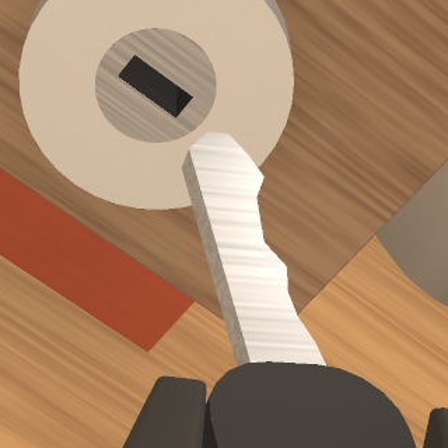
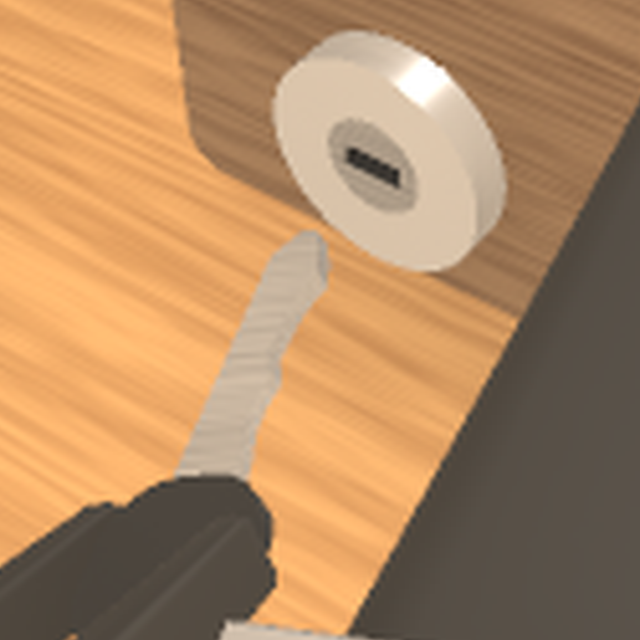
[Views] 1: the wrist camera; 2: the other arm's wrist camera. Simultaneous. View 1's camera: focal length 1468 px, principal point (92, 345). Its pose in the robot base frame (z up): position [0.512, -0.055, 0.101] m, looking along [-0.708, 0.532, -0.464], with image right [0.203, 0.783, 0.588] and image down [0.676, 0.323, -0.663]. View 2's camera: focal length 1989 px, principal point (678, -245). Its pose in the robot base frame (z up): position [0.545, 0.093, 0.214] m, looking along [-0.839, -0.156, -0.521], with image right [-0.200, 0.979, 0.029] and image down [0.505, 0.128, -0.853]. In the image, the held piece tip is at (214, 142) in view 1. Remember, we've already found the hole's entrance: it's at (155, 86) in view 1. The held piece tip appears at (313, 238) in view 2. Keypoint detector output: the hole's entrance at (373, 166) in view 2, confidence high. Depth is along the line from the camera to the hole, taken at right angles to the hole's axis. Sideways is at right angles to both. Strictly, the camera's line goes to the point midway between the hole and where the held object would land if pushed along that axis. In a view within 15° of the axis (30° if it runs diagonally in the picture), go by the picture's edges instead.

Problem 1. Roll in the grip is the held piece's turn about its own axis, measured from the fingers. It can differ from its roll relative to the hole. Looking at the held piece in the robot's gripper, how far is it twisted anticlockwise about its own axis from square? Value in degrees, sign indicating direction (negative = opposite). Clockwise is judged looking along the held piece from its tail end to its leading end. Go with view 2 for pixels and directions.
-13
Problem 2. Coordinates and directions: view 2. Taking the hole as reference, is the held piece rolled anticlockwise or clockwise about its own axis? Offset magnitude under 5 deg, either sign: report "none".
anticlockwise
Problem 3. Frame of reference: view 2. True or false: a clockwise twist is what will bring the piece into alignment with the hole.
True
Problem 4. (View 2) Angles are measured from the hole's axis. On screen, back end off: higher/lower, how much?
Lower, 20°
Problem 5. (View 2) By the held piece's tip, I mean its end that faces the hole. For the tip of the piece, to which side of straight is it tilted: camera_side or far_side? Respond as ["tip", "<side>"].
["tip", "far_side"]
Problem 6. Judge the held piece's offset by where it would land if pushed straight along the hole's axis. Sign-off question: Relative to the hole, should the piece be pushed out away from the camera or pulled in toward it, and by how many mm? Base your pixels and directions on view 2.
Out away from the camera, 6.3 mm
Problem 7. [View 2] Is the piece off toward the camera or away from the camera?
toward the camera
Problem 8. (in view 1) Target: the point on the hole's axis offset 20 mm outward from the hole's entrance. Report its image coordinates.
(149, 164)
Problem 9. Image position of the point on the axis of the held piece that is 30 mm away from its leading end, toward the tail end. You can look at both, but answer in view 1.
(283, 367)
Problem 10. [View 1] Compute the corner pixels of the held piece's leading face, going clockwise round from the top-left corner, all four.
(207, 131), (228, 133), (220, 152), (200, 150)
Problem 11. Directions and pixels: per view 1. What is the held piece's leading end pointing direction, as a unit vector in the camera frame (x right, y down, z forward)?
[-0.15, -0.75, 0.65]
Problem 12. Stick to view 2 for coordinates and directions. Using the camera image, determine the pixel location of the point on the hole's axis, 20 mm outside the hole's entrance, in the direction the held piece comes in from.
(260, 272)
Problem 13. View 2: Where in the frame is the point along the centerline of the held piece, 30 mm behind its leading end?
(212, 476)
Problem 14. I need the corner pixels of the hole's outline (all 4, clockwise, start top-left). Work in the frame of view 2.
(345, 143), (399, 169), (401, 189), (346, 163)
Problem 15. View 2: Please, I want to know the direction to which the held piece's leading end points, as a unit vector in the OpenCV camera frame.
[0.19, -0.60, 0.78]
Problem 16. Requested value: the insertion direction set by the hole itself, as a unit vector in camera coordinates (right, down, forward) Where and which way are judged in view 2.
[0.51, -0.43, 0.74]
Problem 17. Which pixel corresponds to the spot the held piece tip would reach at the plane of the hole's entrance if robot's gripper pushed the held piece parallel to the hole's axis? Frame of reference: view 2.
(403, 153)
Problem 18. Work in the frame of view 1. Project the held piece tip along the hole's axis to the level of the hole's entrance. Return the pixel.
(213, 81)
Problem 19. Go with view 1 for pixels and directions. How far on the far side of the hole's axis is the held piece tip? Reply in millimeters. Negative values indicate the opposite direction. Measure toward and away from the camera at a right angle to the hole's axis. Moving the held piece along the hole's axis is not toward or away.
-0.8
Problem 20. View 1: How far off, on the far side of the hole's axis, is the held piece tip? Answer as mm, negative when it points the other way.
-0.8
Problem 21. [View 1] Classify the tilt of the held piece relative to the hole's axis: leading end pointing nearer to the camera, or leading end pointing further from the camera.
nearer
